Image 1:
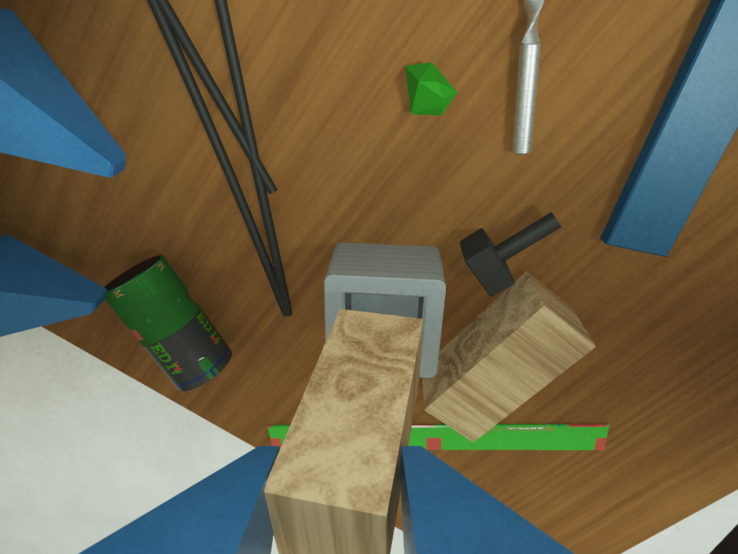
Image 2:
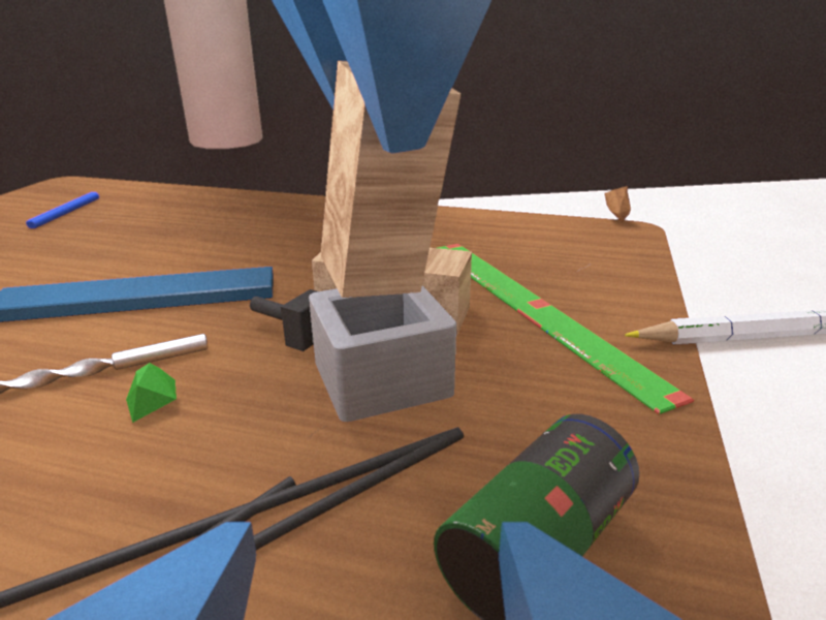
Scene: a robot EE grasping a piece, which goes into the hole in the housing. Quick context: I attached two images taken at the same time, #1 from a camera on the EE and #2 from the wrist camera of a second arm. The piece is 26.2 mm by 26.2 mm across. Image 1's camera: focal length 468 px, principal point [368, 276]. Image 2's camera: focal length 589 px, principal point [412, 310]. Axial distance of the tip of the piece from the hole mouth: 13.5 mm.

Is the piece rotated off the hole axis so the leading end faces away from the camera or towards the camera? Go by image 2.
Away
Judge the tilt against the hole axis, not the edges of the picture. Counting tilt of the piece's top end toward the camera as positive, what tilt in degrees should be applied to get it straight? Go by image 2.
-6°
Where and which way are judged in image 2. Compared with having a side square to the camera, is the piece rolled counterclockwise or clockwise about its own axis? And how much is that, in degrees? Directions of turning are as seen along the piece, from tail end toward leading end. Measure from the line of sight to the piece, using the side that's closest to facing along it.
Counterclockwise, 22°
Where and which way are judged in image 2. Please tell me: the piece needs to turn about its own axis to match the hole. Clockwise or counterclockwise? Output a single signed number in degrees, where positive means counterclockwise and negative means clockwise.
-1
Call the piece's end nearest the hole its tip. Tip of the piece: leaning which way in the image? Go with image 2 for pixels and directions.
Left
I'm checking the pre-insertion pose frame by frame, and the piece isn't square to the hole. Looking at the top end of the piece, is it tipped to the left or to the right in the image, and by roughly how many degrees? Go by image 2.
To the right, about 9°
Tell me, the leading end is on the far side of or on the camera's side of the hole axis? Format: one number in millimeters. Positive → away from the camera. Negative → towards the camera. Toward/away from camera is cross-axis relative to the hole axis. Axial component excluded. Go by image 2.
-1.1
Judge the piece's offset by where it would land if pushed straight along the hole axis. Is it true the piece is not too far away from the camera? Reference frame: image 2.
Yes
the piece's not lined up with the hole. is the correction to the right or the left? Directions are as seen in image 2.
to the right
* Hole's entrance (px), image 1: [382, 329]
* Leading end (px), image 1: [380, 345]
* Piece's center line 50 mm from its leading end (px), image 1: [341, 486]
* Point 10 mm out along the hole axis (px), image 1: [381, 346]
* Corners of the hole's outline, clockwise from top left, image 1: [344, 294], [424, 298], [418, 362], [344, 358]
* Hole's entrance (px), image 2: [379, 308]
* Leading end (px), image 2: [369, 273]
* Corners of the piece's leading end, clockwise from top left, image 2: [320, 255], [393, 252], [420, 292], [341, 297]
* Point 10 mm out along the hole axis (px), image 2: [378, 281]
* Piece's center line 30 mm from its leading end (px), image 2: [381, 187]
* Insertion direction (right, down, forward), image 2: [0.01, 0.88, 0.47]
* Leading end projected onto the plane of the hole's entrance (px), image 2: [371, 309]
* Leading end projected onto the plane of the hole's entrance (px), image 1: [382, 322]
